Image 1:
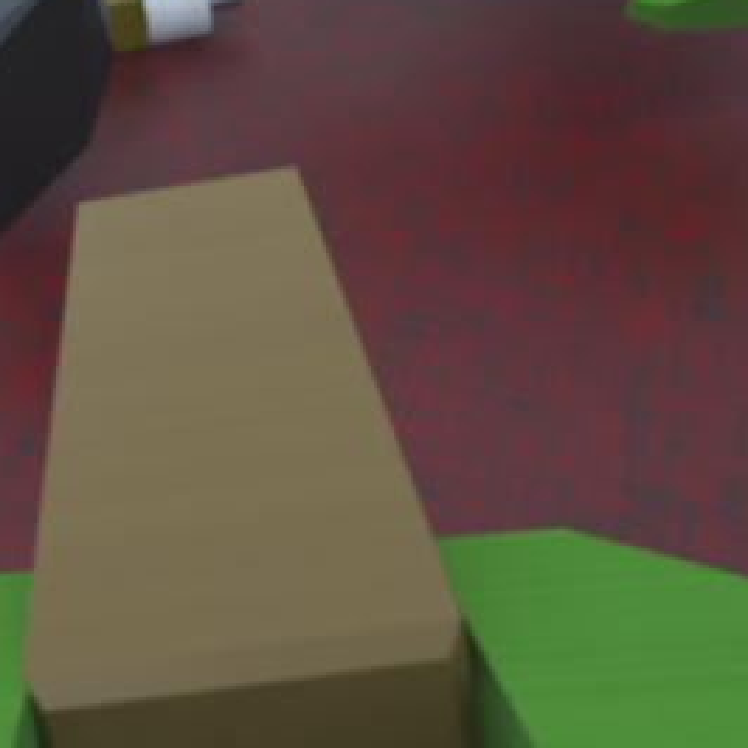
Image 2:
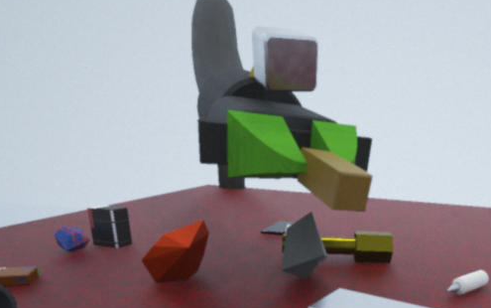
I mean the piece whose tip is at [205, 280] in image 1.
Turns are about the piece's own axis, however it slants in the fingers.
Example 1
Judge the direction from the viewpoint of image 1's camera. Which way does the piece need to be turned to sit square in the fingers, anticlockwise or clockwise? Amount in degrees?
clockwise, 4°
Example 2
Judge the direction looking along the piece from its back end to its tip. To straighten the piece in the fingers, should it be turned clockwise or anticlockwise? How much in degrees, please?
clockwise, 4°
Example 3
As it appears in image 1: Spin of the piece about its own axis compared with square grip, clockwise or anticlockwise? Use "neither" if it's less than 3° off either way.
anticlockwise
